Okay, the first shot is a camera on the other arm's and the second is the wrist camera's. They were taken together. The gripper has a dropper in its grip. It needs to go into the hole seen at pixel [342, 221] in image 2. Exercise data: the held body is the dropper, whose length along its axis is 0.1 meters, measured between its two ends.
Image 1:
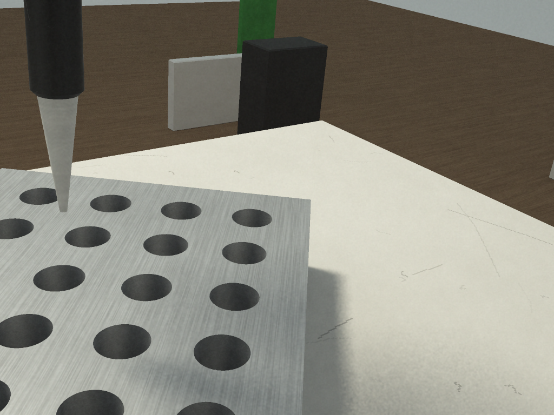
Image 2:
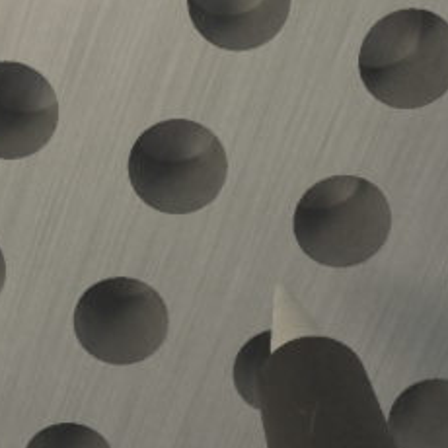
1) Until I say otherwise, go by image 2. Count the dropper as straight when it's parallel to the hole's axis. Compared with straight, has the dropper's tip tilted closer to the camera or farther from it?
Farther from the camera.
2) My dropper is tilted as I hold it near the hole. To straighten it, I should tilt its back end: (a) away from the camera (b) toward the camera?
a
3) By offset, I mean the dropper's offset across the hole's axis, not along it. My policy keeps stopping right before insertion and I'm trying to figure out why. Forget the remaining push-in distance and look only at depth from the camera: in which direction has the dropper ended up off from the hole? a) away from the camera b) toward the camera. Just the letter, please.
b
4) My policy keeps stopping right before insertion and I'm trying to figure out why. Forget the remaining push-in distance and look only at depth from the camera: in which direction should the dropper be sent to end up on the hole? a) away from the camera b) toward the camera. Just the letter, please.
a
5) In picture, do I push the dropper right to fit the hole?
Yes
